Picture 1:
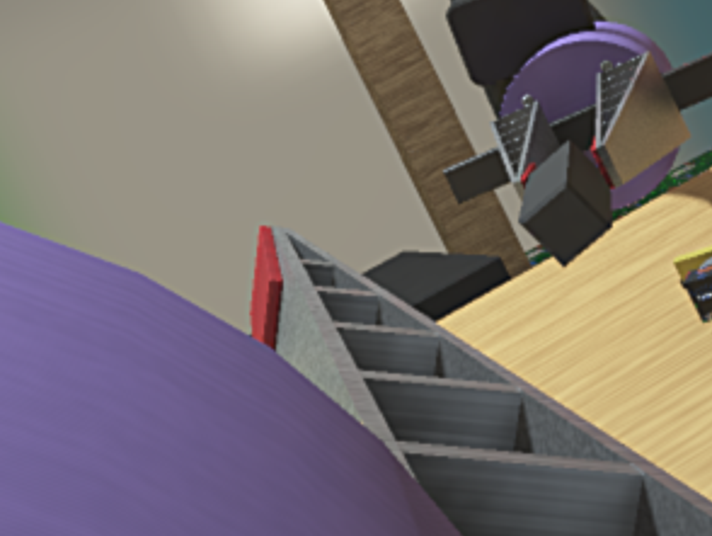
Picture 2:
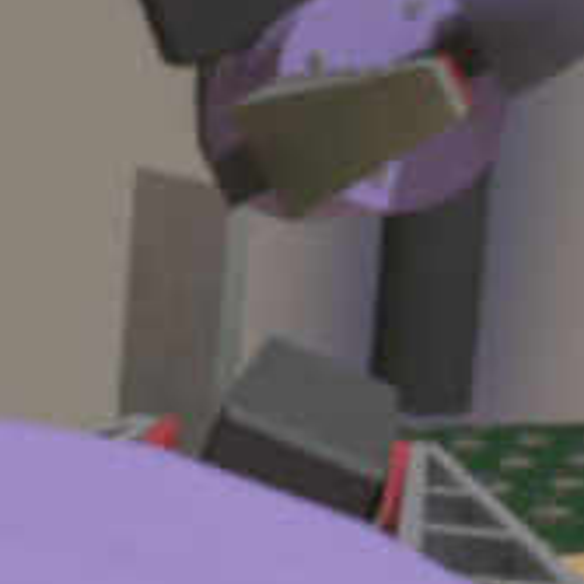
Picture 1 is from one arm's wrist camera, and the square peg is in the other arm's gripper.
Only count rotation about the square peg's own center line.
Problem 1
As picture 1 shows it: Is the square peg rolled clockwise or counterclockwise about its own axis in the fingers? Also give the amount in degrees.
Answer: counterclockwise, 18°
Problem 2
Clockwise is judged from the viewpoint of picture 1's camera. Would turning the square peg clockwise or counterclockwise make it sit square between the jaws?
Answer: clockwise
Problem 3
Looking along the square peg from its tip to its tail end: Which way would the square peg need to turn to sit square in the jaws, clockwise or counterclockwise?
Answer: clockwise
